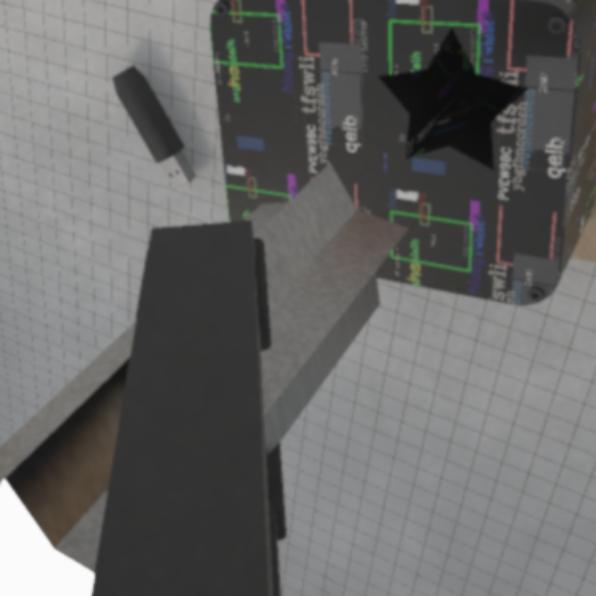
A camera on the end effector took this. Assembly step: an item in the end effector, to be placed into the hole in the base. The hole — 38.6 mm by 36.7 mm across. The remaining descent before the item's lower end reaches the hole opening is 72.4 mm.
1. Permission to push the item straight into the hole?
Yes. It's lined up and straight, so slide it straight in.
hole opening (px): x=449, y=105
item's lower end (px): x=333, y=238
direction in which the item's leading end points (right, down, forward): [0.51, -0.46, 0.73]
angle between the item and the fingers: 29.5°
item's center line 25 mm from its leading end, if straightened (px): x=275, y=302
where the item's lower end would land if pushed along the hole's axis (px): x=449, y=110
